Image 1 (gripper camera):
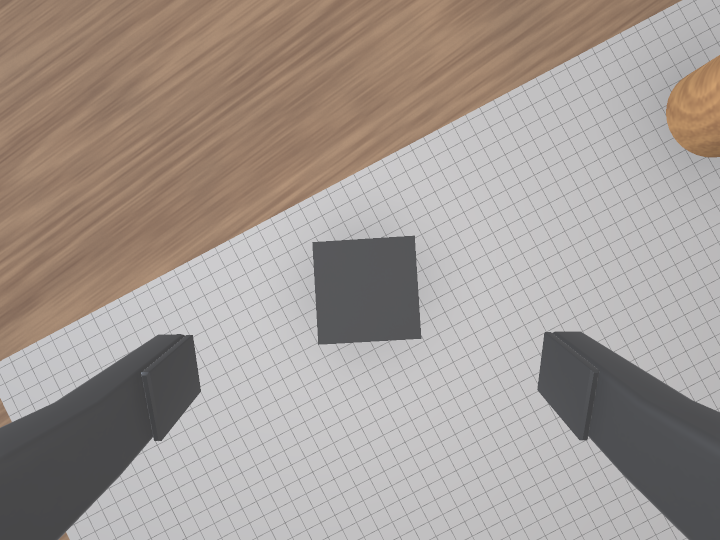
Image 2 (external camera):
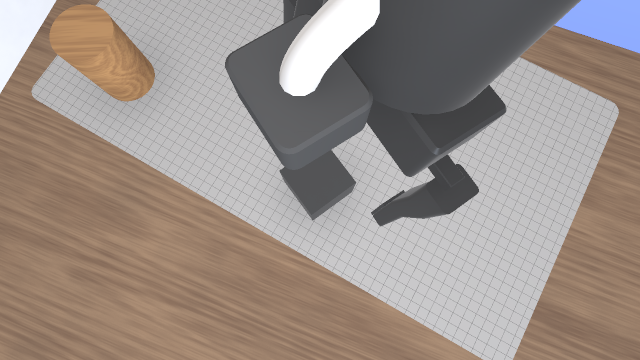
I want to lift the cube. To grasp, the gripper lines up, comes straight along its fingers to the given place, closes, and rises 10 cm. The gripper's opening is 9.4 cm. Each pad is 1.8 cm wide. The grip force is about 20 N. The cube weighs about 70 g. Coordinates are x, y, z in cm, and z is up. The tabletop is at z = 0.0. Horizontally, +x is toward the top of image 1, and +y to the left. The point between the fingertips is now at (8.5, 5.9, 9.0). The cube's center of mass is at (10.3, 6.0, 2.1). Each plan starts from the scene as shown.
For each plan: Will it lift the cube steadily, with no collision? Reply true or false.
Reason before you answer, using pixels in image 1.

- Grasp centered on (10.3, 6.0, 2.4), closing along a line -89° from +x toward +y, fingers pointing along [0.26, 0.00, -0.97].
Open fingertips: (266, 290) and (467, 288)
Their height above the table: 2.4 cm
Way in: clear.
The fingers overlap it by 2.1 cm from their tips.
Width at the pads: 4.3 cm
Once gripped, the pads press on it head-on.
Weight: about 70 g
Center of mass: (366, 288)
The pads can hold that.
Answer: true

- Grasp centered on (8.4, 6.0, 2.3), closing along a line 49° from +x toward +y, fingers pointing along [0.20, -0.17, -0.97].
Open fingertips: (291, 263) and (442, 394)
Their height above the table: 2.3 cm
Way in: clear.
The fingers overlap it by 2.2 cm from their tips.
They meet a corner or a slope.
That's too steep for friction to hold.
Answer: false
